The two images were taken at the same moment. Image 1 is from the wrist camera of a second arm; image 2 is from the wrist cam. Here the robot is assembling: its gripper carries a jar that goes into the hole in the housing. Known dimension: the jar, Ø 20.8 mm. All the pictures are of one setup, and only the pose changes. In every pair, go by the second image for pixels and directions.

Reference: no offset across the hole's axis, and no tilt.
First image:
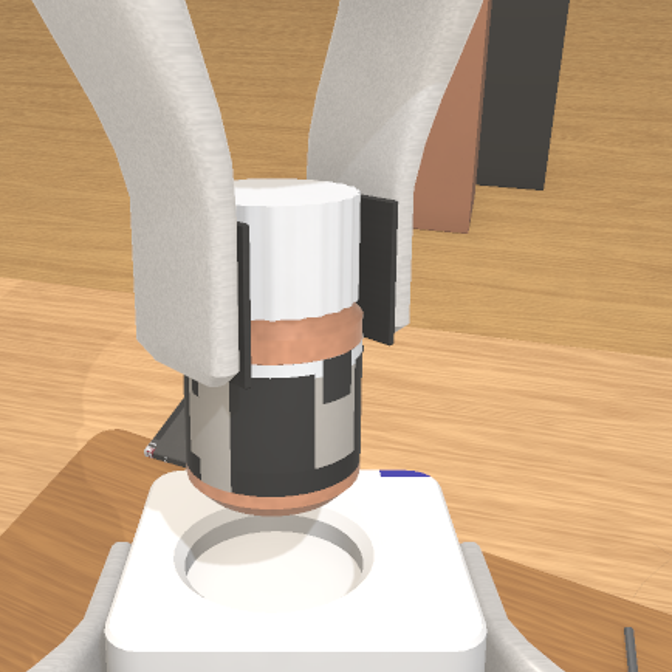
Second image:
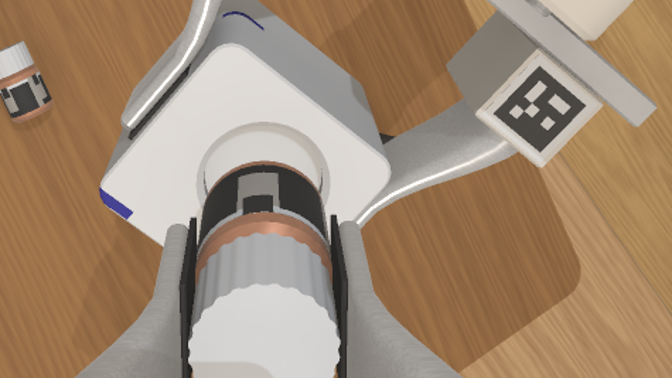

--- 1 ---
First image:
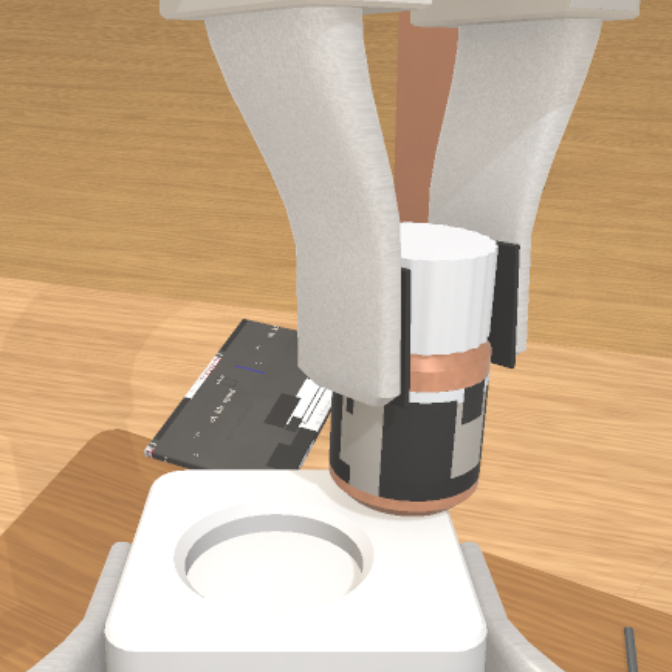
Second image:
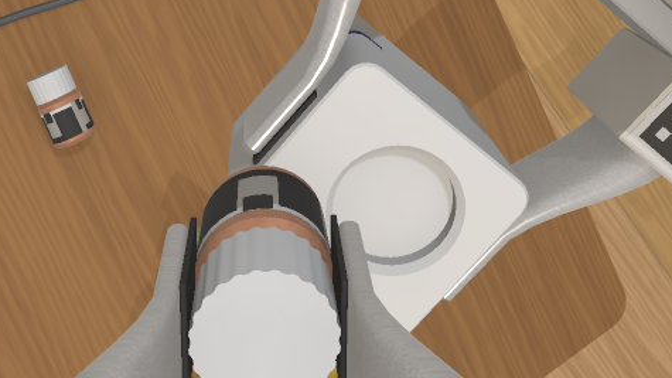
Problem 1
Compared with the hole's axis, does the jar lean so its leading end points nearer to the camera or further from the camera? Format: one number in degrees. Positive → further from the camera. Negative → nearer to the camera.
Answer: 3
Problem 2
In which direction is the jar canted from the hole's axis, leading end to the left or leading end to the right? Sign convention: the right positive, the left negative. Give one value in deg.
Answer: -1
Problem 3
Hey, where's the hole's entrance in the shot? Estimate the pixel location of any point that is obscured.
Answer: (395, 211)
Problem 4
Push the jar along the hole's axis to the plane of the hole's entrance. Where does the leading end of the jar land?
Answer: (263, 215)
